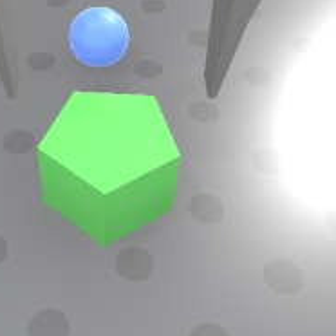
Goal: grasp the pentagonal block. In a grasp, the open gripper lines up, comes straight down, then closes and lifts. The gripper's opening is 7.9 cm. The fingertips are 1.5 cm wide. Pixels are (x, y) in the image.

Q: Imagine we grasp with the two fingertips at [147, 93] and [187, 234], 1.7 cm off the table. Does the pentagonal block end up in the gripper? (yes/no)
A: yes
